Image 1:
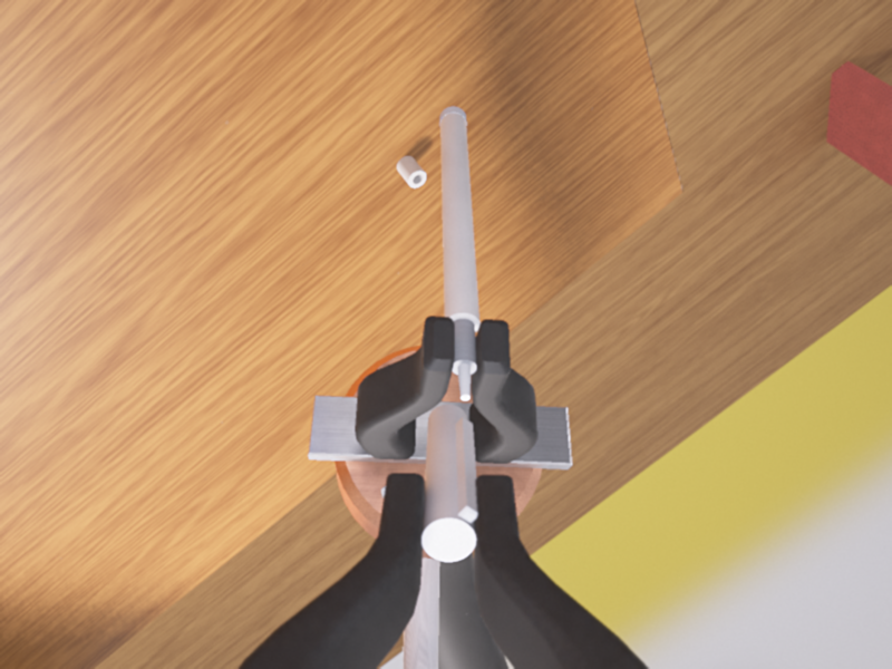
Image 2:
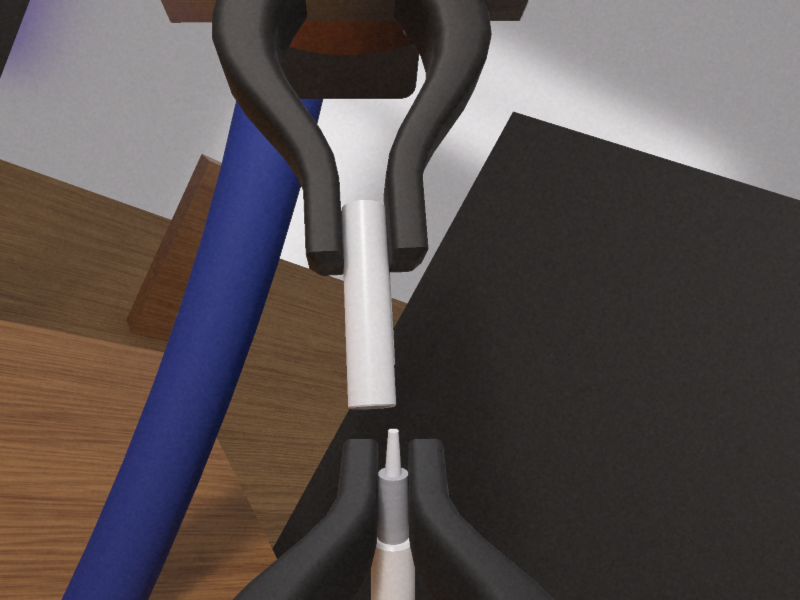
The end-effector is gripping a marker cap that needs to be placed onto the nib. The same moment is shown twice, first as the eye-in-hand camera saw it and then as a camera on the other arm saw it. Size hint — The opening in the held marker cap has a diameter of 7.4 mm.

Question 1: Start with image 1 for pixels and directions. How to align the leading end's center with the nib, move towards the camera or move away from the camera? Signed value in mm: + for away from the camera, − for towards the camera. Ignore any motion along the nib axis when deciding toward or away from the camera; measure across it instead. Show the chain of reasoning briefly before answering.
Image 1: leading end at [447, 421], nib at [465, 397]
Image 2: leading end at [372, 407], nib at [393, 430]
Let g be the gap along the axis, d the offset away from image 1's camera, and s the offset to the right in image 1
s ≈ -4.5 mm
In image 1 it looks 5.5 mm out along the axis: 0.8 g + 0.6 d + 0.01 s = 5.5
In image 2 it looks 4.6 mm out along the axis: 0.92 g - 0.39 d + 0.05 s = 4.6
Solving: g = 5.9 mm, d = 1.4 mm
So: -1.4
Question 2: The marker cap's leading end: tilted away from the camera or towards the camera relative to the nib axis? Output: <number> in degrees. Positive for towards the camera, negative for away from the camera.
-25
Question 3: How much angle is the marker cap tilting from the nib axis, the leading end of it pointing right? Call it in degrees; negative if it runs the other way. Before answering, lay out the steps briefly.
Leading end at [447, 421]
30 mm back along its center line: [448, 496]
If it were straight, that would be at [450, 537]
The difference has a component of 0.0 px right
At about 4.81 px/mm, that's 0.0 / 4.81 = 0.0 mm
Its back end leans asin(0.0 / 30) = 0° that way
So: 0
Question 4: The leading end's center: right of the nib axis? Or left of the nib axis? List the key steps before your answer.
Leading end at [447, 421], nib at [465, 397]
Gap along the axis ≈ 5.9 mm
Pushed straight on, it lands at [447, 401]
Its miss has a component of 18.1 px left
Scale that way ≈ 4.02 px/mm
Offset = 18.1 / 4.02 = 4.5 mm
So: left
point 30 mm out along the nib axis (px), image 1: [470, 508]
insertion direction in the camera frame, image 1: [-0.02, -0.74, 0.67]
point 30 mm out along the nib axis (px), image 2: [393, 288]
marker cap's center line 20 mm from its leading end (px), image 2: [368, 311]
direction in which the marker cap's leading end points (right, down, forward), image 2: [0.06, 0.97, -0.24]
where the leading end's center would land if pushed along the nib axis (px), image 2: [372, 434]
